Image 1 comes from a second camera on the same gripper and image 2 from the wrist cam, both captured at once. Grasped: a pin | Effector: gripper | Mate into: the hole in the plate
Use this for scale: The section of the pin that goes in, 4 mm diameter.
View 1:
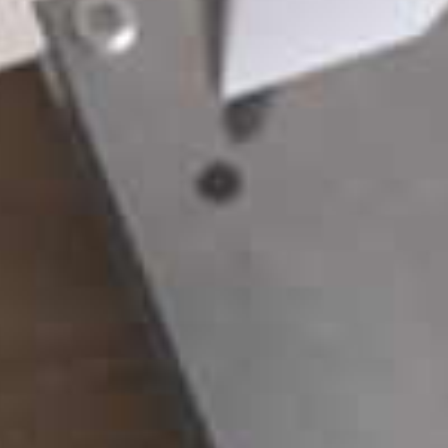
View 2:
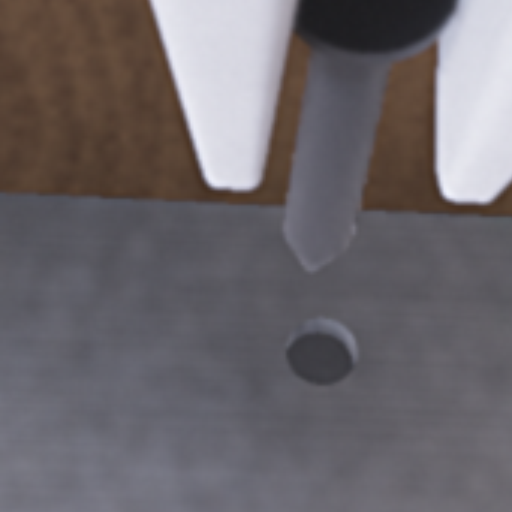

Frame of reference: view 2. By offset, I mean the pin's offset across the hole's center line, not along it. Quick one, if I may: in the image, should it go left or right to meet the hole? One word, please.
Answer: right

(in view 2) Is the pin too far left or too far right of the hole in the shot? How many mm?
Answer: Left, 2 mm

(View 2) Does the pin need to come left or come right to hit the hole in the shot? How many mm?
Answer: Right, 2 mm
